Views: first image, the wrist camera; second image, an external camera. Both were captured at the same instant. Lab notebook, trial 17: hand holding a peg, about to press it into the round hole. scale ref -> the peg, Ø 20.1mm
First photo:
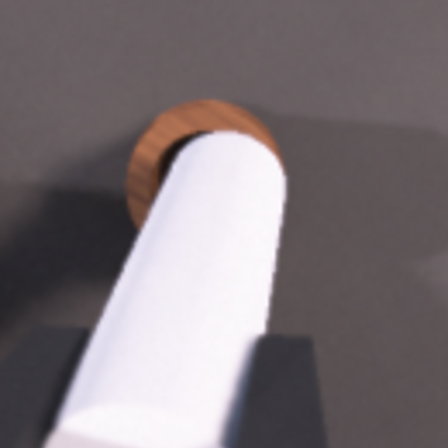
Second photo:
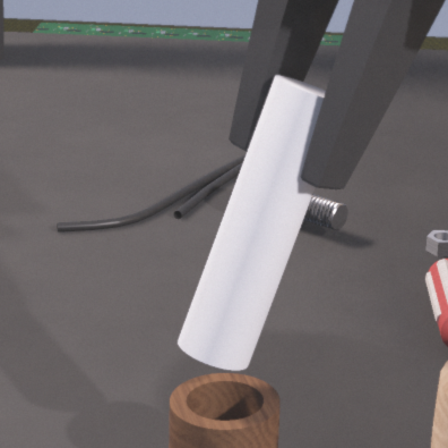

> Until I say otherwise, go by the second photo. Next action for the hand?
Swing the peg's rear end 18 degrees to the left and 8 degrees nearer to the camera, pivoting on its tip. Shift the peg 3.6 mm to the right and 2.0 mm nearer to the camera. Then push it straight in.
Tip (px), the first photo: x=227, y=187
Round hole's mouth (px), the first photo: x=205, y=187
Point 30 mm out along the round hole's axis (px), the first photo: x=202, y=201
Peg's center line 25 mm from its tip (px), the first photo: x=207, y=252
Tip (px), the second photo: x=213, y=352
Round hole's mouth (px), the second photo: x=225, y=400
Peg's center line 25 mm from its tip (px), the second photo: x=244, y=267
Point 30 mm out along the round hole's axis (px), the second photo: x=228, y=299
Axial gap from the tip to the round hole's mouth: 13.2 mm
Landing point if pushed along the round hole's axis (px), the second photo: x=212, y=396
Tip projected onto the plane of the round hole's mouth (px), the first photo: x=226, y=182
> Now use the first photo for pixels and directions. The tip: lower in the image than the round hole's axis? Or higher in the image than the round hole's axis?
Higher
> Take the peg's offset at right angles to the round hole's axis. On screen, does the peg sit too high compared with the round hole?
Yes
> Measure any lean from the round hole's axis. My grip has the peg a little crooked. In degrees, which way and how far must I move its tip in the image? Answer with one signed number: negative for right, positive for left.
8°
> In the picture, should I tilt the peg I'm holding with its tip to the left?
Yes
